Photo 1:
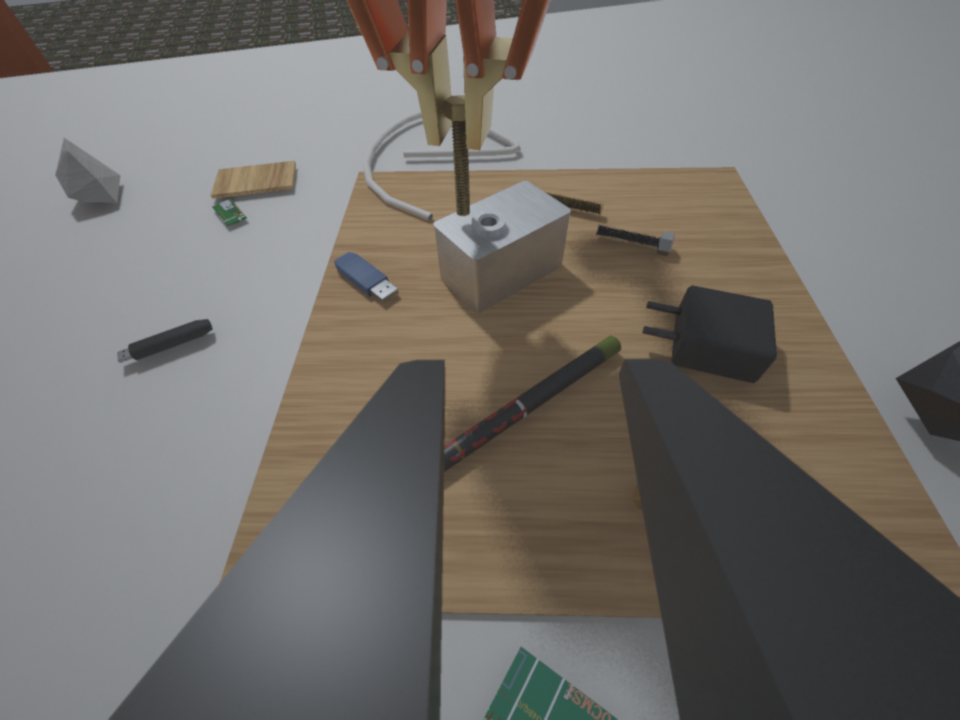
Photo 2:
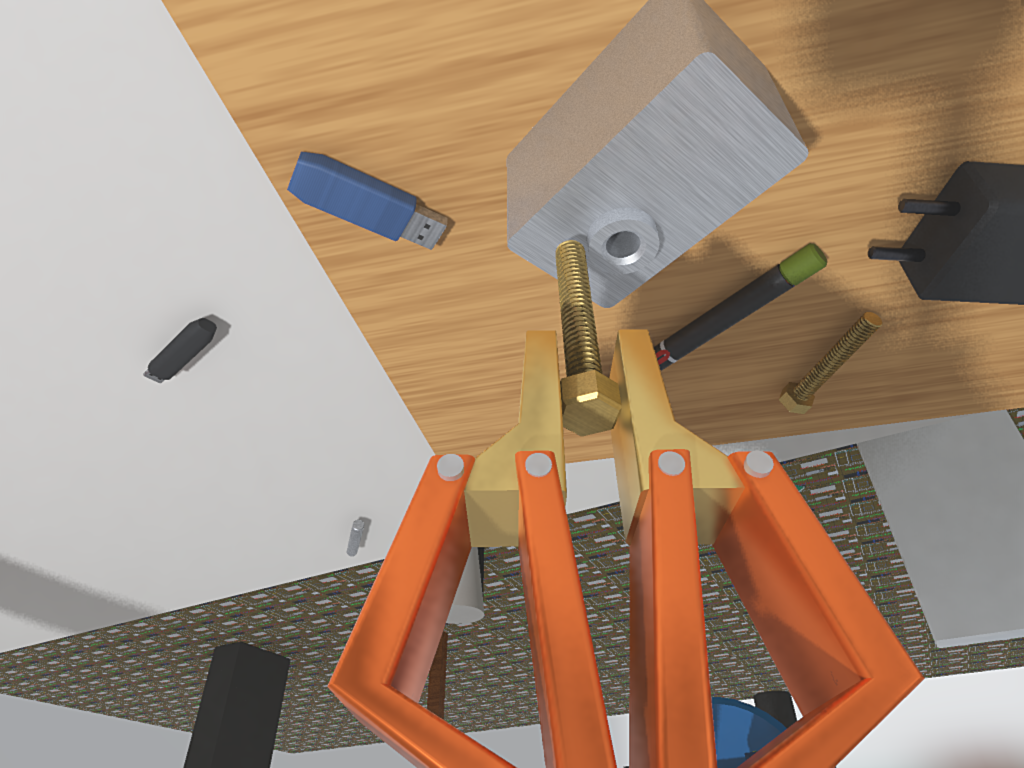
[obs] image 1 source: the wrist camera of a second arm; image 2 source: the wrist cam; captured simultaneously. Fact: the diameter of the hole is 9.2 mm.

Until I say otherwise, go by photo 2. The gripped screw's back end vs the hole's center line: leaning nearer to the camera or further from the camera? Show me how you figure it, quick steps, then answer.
Tip at (570, 251)
50 mm back along its center line: (586, 394)
If it were straight, that would be at (584, 406)
The difference has a component of 10.9 px nearer to the camera
At about 2.78 px/mm, that's 10.9 / 2.78 = 3.9 mm
Its back end leans asin(3.9 / 50) = 4° that way, so its tip points further from the camera
=> Nearer
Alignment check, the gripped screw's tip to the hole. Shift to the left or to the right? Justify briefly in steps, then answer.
Tip at (570, 251), hole at (623, 248)
Gap along the axis ≈ 1.8 mm
Pushed straight in, it lands at (569, 247)
Its miss has a component of 53.5 px to the left
Scale that way ≈ 3.83 px/mm
Offset = 53.5 / 3.83 = 14.0 mm
=> Right
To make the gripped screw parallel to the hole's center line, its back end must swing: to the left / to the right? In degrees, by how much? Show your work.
Tip at (570, 251)
50 mm back along its center line: (586, 394)
If it were straight, that would be at (584, 406)
The difference has a component of 3.9 px to the right
At about 4.73 px/mm, that's 3.9 / 4.73 = 0.8 mm
Its back end leans asin(0.8 / 50) = 1° that way, so its tip points to the left
=> 1° left
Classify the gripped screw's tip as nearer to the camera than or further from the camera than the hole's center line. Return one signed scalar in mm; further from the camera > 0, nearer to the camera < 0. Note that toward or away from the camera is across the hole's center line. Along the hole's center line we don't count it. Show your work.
Photo 2: tip at (570, 251), hole at (623, 248)
Photo 1: tip at (463, 213), hole at (488, 219)
Let g be the gap along the axis, d the offset away from photo 2's camera, and s the offset to the right in photo 2
s ≈ -14.0 mm
In photo 2 it looks -1.9 mm out along the axis: 0.66 g + 0.75 d + 0.04 s = -1.9
In photo 1 it looks 3.7 mm out along the axis: 0.81 g - 0.58 d - 0.02 s = 3.7
Solving: g = 1.8 mm, d = -3.4 mm
=> -3.4
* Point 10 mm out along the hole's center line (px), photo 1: (488, 203)
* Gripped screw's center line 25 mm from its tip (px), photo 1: (461, 167)
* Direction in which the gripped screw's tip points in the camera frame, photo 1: [0.01, 0.66, 0.75]
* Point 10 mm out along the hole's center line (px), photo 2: (628, 274)
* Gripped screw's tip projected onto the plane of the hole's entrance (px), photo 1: (463, 216)
